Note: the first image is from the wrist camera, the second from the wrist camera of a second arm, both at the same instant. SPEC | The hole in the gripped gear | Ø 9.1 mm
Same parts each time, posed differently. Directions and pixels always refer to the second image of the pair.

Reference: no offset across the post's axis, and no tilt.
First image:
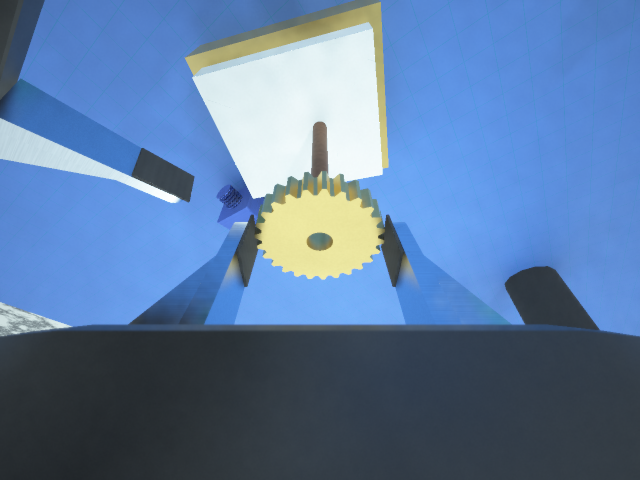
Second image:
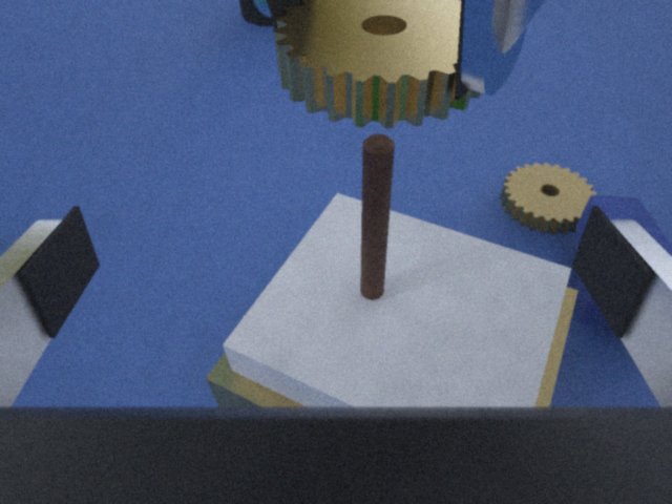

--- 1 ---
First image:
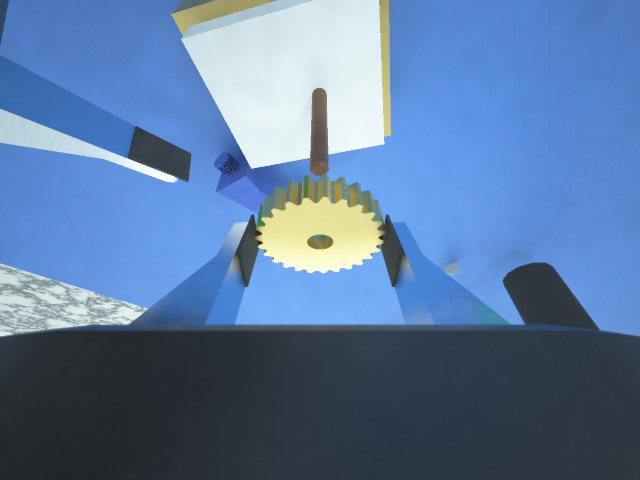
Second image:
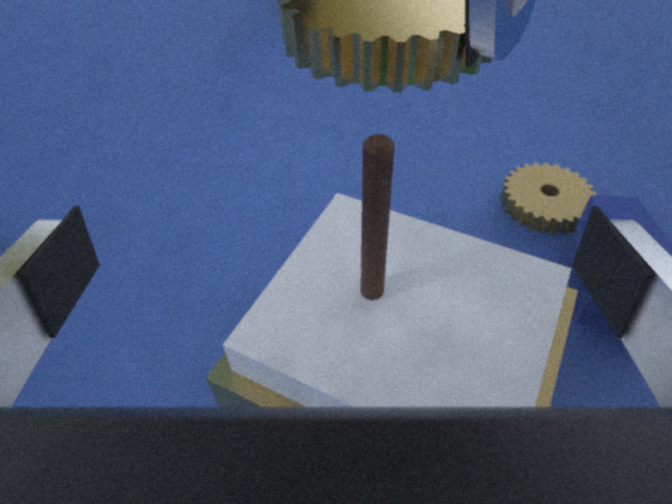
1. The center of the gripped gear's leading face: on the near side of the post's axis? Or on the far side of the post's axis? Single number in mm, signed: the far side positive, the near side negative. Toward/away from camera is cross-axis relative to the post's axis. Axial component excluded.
+2.4
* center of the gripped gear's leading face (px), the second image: (389, 36)

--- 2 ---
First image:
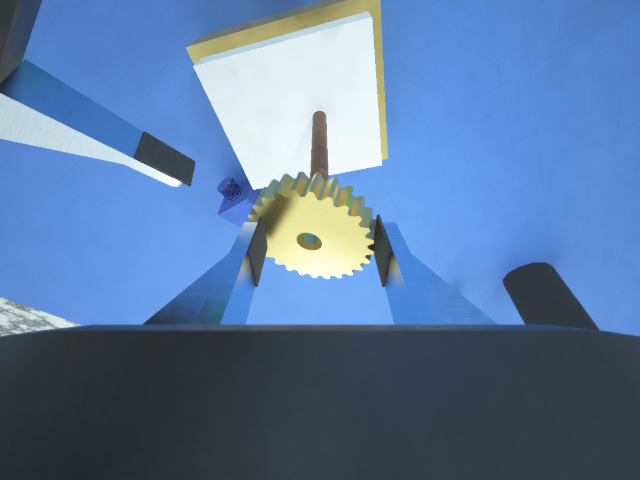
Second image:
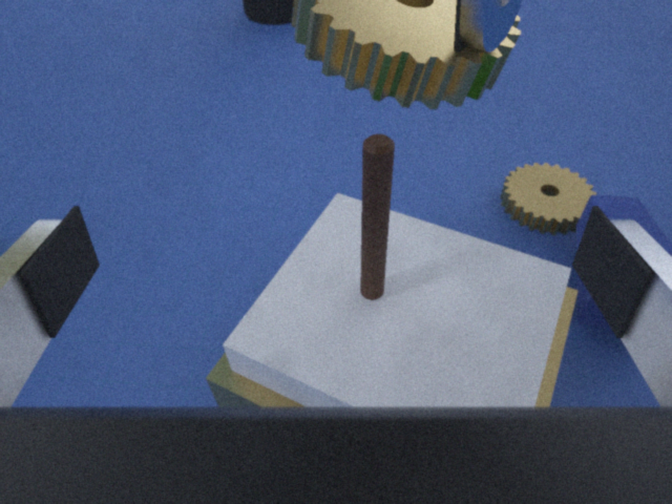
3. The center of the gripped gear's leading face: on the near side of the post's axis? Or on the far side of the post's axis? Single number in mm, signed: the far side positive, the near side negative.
+1.8
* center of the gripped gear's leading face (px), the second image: (397, 39)

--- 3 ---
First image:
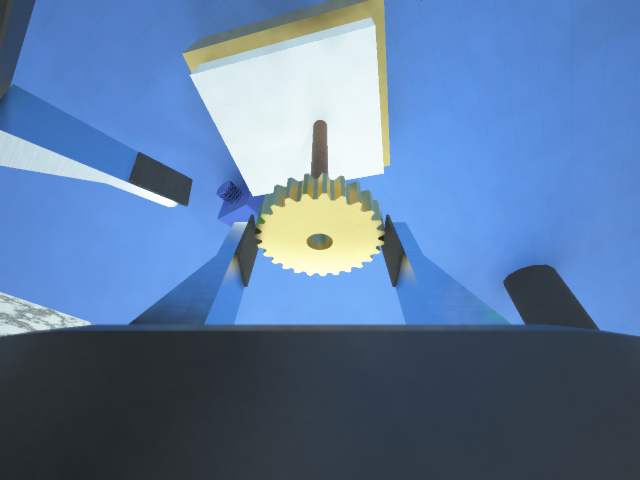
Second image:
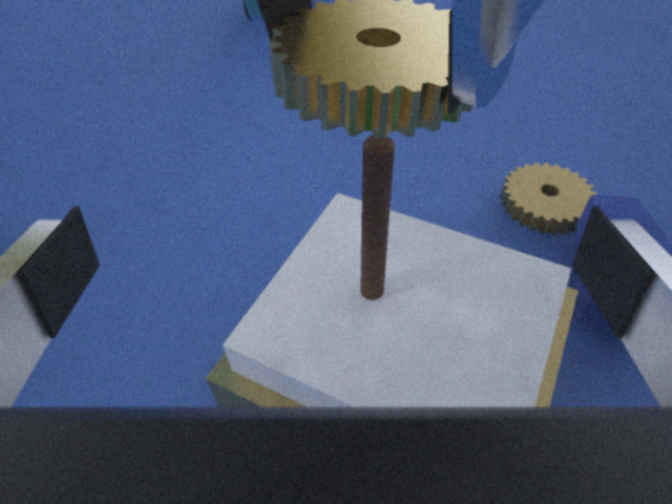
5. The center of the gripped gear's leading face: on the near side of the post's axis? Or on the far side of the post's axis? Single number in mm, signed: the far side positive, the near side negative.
-0.8
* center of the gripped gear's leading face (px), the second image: (375, 80)

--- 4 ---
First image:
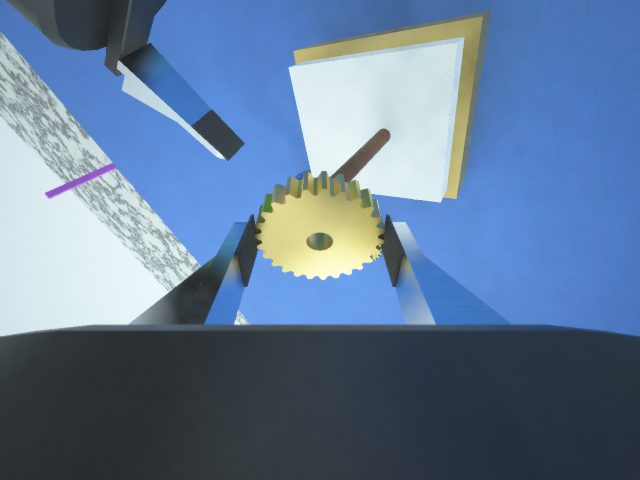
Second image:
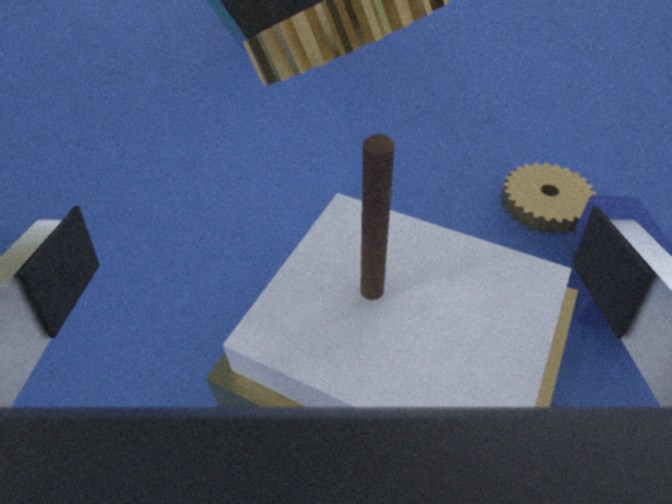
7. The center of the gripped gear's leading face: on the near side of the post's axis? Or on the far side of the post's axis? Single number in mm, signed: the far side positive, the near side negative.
+4.3
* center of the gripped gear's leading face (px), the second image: (356, 41)

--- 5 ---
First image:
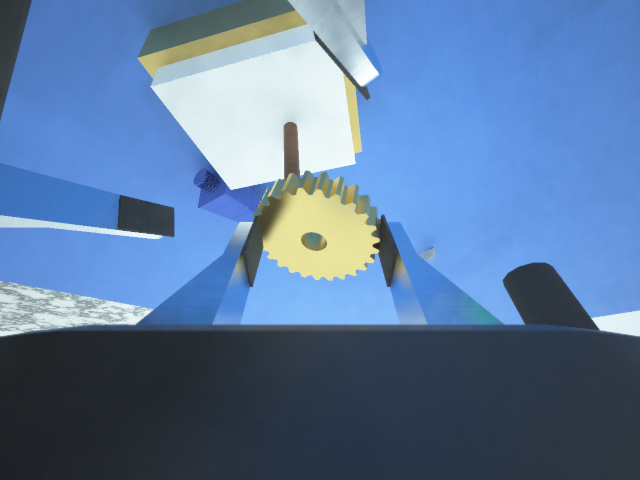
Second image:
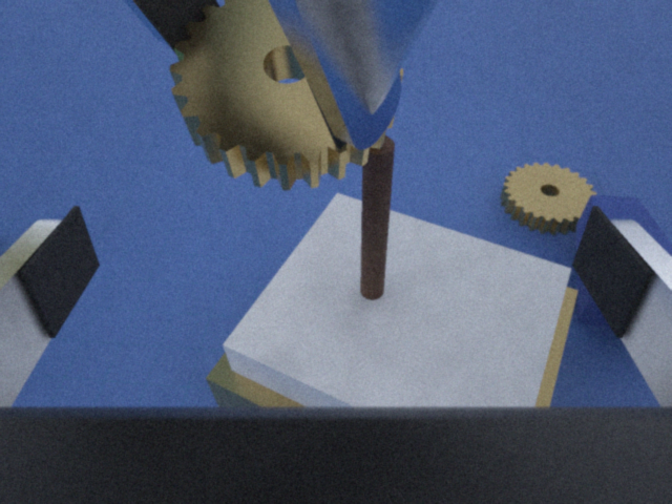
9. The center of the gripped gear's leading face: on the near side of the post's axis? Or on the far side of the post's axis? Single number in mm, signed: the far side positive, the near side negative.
-7.0
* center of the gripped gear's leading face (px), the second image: (290, 96)
